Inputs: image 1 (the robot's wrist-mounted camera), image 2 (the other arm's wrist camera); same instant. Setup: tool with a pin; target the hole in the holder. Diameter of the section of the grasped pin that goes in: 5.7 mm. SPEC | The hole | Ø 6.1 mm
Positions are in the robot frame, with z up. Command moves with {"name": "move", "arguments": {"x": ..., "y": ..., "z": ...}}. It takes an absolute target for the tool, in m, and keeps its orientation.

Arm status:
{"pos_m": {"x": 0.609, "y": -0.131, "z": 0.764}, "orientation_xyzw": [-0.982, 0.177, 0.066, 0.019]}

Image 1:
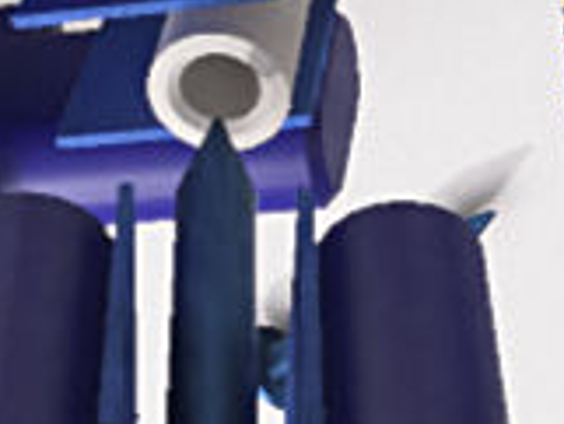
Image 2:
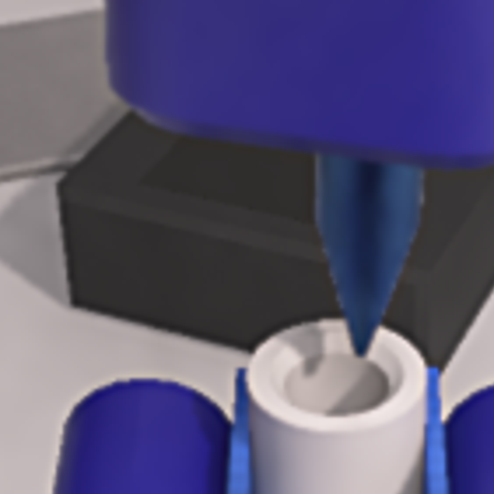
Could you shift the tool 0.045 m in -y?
{"name": "move", "arguments": {"x": 0.609, "y": -0.176, "z": 0.764}}
